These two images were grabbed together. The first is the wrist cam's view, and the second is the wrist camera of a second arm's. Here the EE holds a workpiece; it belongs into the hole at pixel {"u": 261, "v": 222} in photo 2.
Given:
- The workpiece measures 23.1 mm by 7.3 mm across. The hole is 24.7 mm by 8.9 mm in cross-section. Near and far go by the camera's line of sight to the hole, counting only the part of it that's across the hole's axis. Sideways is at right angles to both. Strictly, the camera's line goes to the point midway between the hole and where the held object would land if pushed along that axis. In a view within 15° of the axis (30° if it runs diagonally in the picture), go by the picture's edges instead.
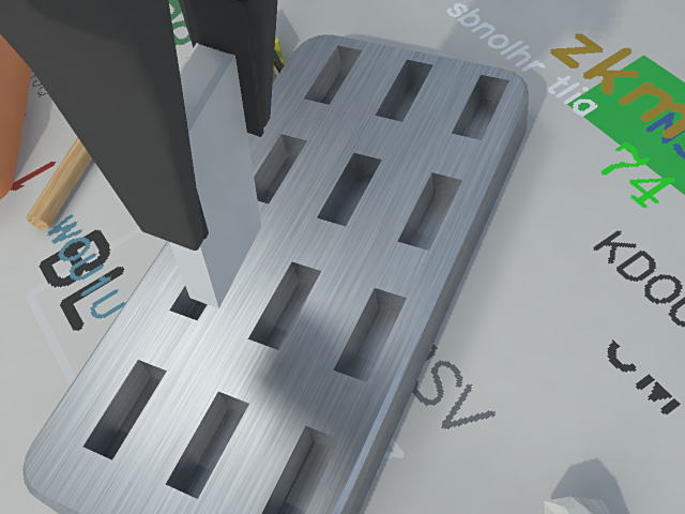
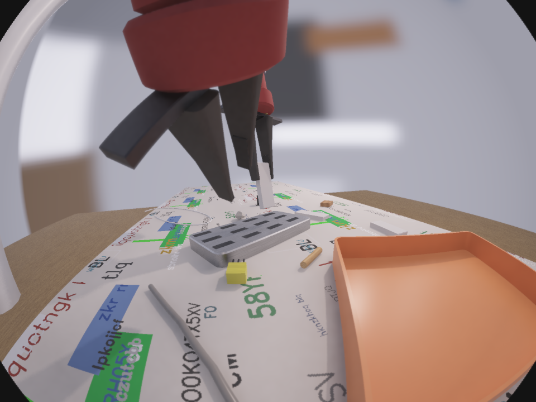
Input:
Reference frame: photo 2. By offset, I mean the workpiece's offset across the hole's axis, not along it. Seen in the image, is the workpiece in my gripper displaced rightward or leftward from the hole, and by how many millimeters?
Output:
Rightward, 9.0 mm
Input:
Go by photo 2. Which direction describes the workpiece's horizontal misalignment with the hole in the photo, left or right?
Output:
Right
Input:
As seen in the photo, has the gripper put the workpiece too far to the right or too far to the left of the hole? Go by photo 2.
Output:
It has put it too far to the right.
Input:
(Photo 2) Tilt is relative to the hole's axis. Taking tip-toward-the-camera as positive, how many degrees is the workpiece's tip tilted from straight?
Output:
10 degrees
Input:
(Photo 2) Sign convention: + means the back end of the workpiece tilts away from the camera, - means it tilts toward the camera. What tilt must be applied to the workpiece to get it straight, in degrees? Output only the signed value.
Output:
-10
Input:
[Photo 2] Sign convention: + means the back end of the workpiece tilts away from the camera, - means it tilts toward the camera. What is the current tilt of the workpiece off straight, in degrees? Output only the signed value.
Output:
+10
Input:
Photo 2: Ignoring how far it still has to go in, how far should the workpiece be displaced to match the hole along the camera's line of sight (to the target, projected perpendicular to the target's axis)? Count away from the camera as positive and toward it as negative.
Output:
+2.4 mm
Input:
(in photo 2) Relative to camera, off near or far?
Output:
Near
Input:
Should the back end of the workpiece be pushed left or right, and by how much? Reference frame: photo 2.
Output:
Right, 6°
